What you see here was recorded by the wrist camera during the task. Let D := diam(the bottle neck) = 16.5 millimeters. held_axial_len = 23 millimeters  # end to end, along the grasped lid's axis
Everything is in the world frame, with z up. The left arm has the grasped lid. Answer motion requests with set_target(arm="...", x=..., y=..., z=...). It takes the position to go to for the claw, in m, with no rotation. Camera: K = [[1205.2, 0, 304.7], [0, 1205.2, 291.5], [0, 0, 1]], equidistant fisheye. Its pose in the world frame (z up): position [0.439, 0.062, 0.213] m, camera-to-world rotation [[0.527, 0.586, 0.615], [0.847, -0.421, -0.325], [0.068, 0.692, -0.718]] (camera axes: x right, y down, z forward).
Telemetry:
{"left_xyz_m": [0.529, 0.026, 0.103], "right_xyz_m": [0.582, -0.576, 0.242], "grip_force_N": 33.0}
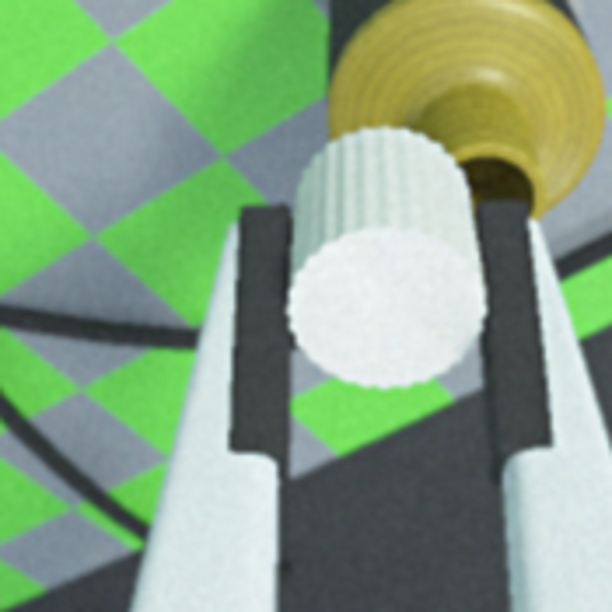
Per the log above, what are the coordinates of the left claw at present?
[0.529, 0.026, 0.103]
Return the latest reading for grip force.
33.0 N
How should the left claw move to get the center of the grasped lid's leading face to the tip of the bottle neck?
set_target(arm="left", x=0.537, y=0.037, z=0.102)
